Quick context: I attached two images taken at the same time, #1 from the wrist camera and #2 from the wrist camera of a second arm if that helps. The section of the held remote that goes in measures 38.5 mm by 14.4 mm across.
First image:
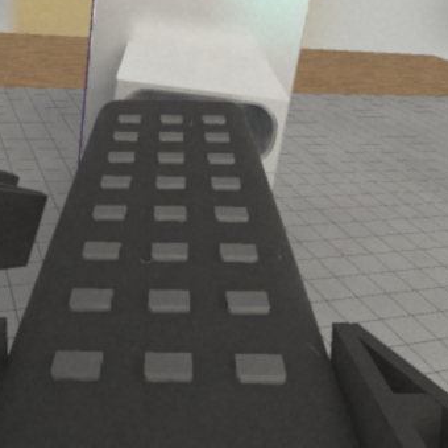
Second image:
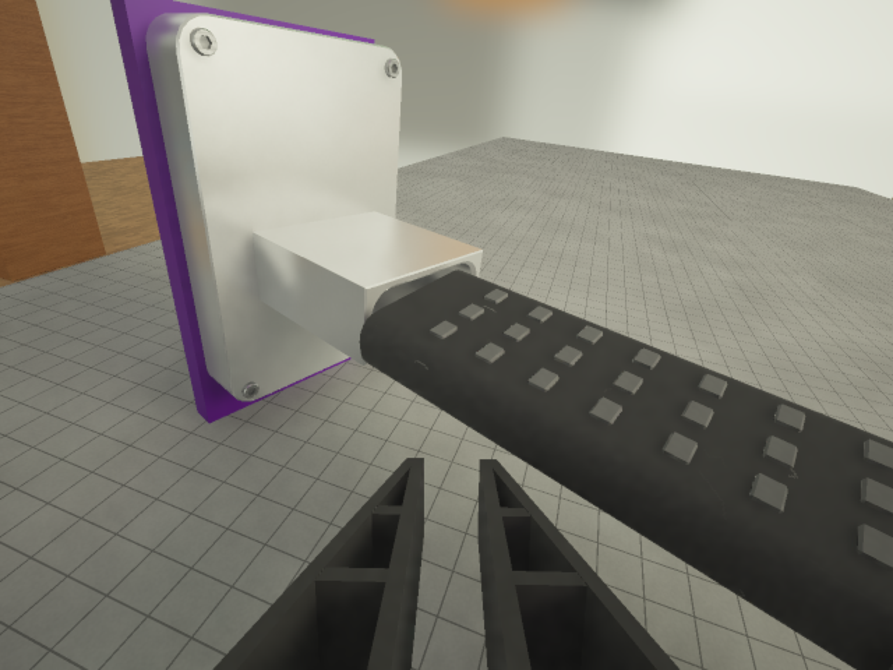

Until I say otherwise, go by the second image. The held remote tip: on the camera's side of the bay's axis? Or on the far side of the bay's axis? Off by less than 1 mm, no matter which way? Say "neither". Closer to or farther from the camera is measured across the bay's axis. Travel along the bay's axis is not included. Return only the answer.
Camera's side
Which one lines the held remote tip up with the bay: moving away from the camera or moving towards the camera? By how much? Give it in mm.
Away, 5.7 mm
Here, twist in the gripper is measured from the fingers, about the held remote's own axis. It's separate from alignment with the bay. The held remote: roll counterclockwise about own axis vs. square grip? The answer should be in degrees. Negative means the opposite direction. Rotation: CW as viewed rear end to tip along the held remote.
0.0
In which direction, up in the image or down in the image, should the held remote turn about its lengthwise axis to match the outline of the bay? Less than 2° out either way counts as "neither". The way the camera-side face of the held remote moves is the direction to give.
Up
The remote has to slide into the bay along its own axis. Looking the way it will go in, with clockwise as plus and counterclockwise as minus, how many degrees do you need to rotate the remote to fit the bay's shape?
+6.9°
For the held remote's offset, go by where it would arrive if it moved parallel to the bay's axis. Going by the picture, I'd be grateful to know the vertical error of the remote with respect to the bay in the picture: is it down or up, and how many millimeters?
Down, 3.8 mm
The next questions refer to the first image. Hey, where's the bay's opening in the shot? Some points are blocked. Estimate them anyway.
(197, 127)
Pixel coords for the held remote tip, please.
(171, 126)
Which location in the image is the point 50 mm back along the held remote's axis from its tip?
(170, 213)
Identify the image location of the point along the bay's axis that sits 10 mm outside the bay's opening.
(199, 140)
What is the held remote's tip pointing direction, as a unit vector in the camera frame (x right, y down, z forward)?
[0.02, -0.33, 0.94]
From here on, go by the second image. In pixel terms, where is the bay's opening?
(429, 302)
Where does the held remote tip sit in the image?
(416, 313)
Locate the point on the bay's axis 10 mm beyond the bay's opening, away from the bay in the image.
(458, 316)
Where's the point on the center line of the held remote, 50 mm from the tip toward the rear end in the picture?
(602, 405)
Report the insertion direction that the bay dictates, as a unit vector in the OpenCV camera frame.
[-0.76, -0.38, 0.53]
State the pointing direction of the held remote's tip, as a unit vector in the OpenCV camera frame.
[-0.76, -0.38, 0.53]
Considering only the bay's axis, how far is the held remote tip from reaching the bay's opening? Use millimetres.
1.8 mm
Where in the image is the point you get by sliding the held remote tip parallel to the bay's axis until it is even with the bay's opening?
(411, 310)
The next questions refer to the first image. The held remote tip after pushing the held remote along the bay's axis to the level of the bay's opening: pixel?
(171, 124)
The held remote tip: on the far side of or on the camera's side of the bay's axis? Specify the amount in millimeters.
Camera's side, 1.1 mm
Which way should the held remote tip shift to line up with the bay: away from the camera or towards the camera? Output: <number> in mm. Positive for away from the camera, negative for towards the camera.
1.1
